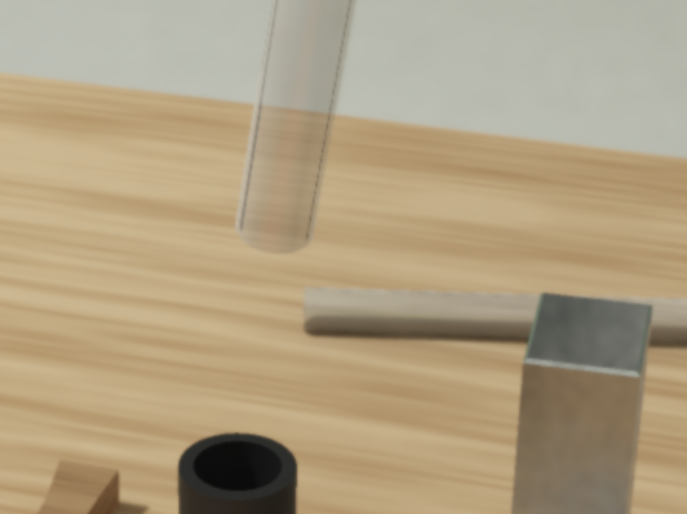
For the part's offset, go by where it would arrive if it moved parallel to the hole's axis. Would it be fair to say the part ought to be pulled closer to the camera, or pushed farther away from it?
pulled
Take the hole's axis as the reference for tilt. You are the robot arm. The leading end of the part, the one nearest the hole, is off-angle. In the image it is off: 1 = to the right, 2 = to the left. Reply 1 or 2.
2
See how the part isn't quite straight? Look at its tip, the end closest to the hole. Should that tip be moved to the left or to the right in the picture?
Right
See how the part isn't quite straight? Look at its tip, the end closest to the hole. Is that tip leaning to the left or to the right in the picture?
Left
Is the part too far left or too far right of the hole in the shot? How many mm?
Right, 4.1 mm
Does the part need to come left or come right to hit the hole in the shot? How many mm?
Left, 4.1 mm
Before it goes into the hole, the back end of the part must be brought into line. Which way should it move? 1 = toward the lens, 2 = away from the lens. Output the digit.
2
